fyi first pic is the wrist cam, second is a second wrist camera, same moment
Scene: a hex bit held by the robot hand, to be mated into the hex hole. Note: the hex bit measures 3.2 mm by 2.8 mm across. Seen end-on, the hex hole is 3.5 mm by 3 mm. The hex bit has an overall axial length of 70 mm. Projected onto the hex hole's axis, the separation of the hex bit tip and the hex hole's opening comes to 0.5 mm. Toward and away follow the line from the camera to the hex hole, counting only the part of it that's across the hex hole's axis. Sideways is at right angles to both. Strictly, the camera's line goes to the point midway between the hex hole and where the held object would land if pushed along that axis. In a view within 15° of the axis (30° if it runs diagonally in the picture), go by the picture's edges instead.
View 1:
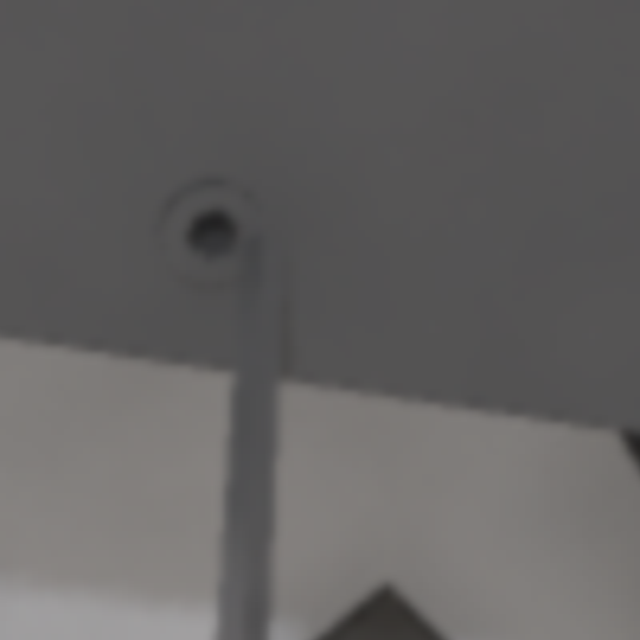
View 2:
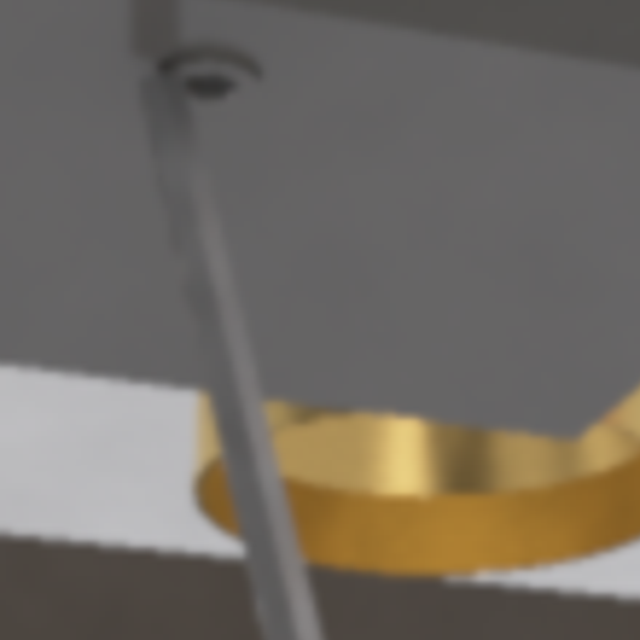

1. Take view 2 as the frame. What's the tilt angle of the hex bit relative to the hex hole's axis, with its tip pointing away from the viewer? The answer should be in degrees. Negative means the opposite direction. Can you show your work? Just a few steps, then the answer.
If it were straight, the hex bit would be seen about 61° from end-on
It's seen about 52° from end-on
Its rear end leans 61 - 52 = 9° toward the viewer, so its tip points away from the viewer
Answer: 9
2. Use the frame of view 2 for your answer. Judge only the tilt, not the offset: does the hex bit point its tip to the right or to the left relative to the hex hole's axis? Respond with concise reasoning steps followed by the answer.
Tip at (160,84)
30 mm back along its center line: (258,495)
If it were straight, that would be at (145,539)
The difference has a component of 110.9 px to the right
At about 17.6 px/mm, that's 110.9 / 17.6 = 6.3 mm
Its rear end leans asin(6.3 / 30) = 12° that way, so its tip points to the left
Answer: Left
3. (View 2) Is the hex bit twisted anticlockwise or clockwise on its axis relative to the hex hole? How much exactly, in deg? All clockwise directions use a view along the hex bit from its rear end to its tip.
Unclear from this view: probably between 5° anticlockwise and 37° anticlockwise. A closer look or another angle would help.
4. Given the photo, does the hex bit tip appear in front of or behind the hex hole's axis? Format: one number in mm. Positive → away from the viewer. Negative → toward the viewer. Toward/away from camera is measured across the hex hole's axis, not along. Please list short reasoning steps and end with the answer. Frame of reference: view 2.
View 2: tip at (160,84), hex hole at (208,87)
View 1: tip at (262,251), hex hole at (213,235)
Let g be the gap along the axis, d the offset away from view 2's camera, and s the offset to the right in view 2
s ≈ -3.1 mm
In view 2 it looks -0.2 mm out along the axis: 0.87 g + 0.49 d + 0.01 s = -0.2
In view 1 it looks 2.2 mm out along the axis: 0.41 g - 0.86 d - 0.3 s = 2.2
Solving: g = 0.5 mm, d = -1.2 mm
Answer: -1.2
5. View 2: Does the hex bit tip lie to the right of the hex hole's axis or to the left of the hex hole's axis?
Left
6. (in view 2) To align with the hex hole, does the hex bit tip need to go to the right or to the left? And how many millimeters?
3.1 mm right
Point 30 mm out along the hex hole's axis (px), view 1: (305,449)
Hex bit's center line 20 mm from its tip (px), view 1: (252,441)
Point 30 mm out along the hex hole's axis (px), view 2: (198,539)
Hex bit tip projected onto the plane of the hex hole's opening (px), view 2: (160,77)
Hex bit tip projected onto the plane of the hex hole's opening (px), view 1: (261,248)
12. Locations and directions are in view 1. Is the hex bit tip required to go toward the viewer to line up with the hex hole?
Yes
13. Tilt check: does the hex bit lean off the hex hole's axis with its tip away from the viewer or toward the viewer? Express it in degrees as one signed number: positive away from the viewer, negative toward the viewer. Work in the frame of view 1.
-5
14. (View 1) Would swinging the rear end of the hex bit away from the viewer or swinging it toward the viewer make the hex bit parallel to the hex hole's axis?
Toward
